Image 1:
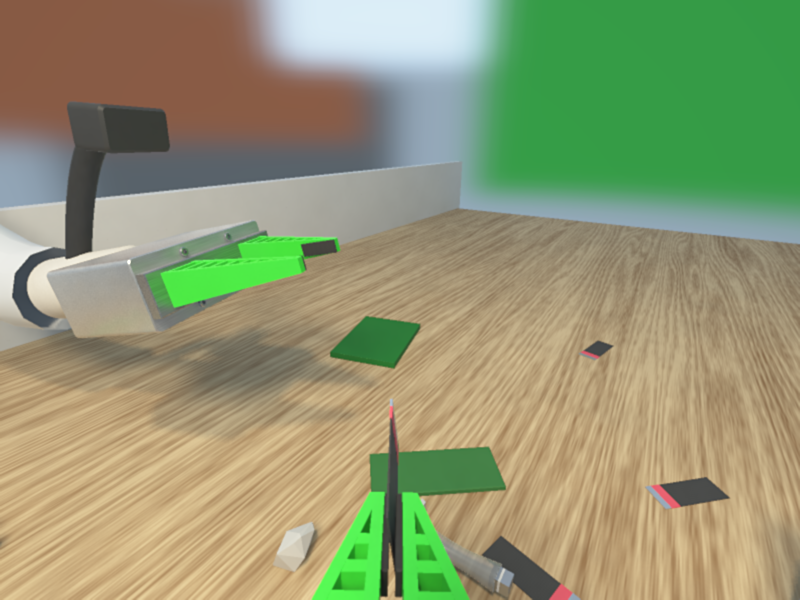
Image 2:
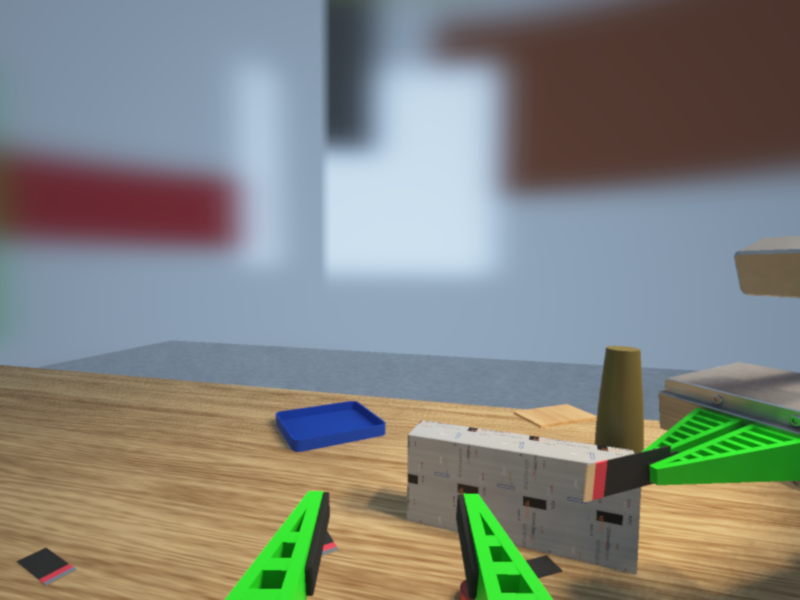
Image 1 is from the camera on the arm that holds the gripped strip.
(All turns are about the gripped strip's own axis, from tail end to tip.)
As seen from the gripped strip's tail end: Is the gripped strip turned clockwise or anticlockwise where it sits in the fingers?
Anticlockwise

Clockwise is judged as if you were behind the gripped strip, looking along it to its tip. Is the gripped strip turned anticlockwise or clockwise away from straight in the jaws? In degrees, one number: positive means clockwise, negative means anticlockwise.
-8
